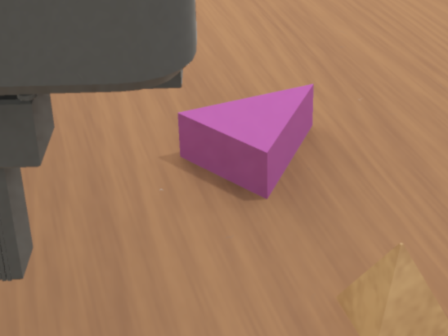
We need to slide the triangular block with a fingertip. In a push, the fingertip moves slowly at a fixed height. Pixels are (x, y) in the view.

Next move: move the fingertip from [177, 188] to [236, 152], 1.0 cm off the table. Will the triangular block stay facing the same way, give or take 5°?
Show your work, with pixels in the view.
In the view, it goes mostly right.
The center of mass is at [254, 136]. Projected to the push's height, it's at [254, 141].
The push's line passes through the center of mass.
Pushing right, through the center of mass, slides it with almost no turn.
Answer: Yes.
